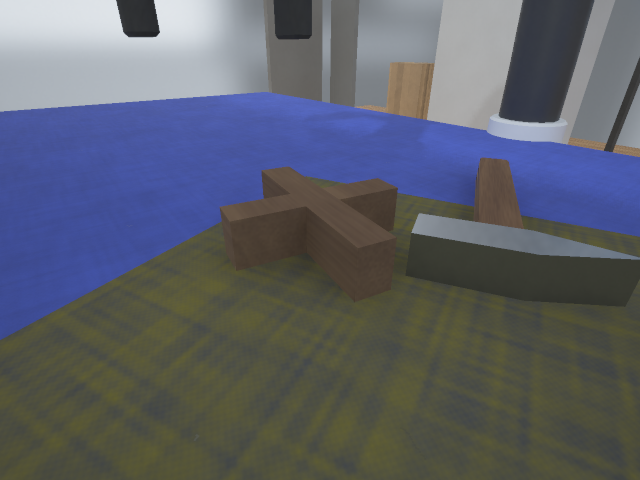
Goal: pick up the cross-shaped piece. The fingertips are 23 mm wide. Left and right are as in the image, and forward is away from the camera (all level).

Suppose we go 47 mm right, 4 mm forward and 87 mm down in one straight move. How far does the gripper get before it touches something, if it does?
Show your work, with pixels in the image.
Path of the gripper's tip: (225, 38) to (333, 224)
Height above the table: 103 mm to 16 mm
After 85 mm, a finger hits the cross-shaped piece at (365, 187).
Answer: About 85 mm
